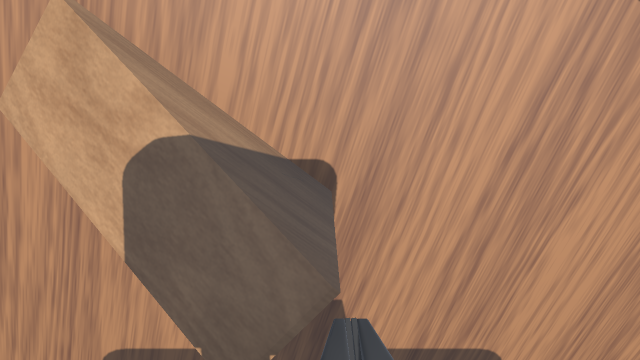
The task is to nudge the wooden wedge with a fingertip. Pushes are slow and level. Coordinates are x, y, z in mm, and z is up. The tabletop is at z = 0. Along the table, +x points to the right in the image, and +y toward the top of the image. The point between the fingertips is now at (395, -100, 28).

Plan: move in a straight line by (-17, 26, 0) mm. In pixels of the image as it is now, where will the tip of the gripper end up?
(282, 243)

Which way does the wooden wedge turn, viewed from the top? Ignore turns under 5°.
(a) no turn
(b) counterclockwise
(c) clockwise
b

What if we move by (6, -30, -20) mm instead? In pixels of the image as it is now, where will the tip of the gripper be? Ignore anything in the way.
(361, 349)

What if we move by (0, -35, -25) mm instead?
(341, 349)

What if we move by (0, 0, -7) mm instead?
(348, 307)
